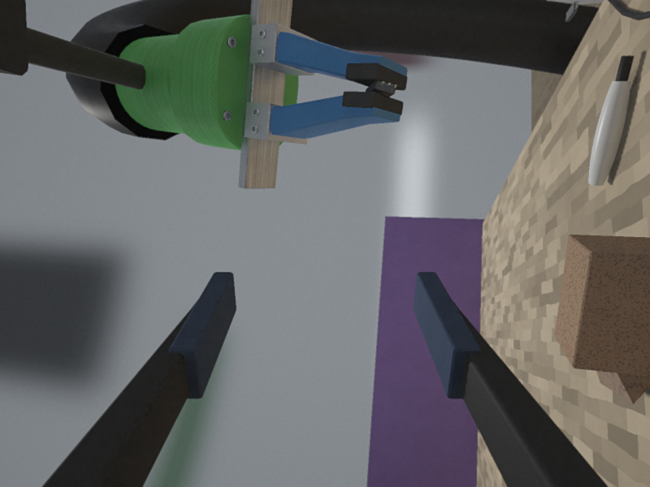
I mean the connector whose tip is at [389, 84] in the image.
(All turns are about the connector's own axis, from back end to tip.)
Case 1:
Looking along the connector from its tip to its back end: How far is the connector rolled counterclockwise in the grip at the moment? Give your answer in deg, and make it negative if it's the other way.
-7
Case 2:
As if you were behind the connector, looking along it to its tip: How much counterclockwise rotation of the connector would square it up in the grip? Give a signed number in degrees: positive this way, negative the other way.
-7
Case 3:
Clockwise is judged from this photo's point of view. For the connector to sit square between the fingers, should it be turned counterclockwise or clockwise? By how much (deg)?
7 degrees counterclockwise
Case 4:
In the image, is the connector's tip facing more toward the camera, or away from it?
toward
